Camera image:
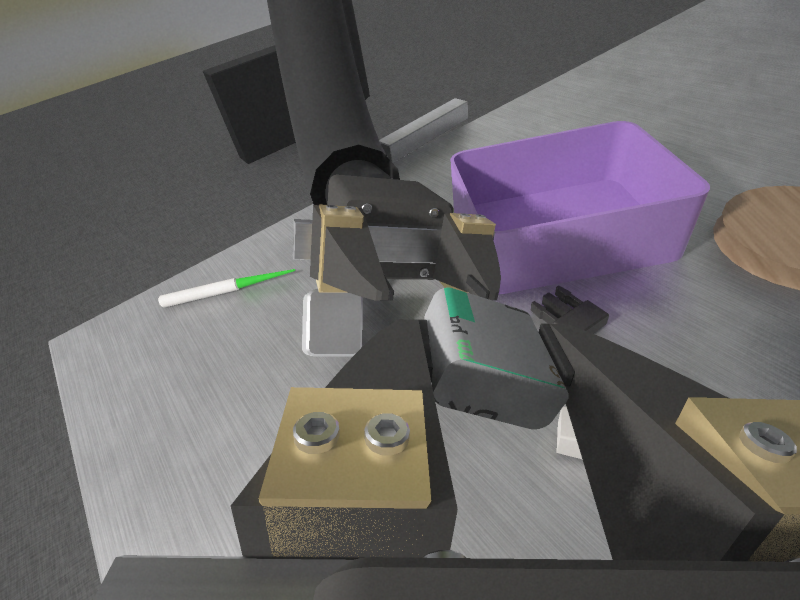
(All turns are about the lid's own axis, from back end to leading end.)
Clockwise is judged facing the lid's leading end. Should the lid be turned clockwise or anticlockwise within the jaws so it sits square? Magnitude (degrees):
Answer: Clockwise, 17°

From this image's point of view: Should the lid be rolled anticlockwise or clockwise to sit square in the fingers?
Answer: Anticlockwise
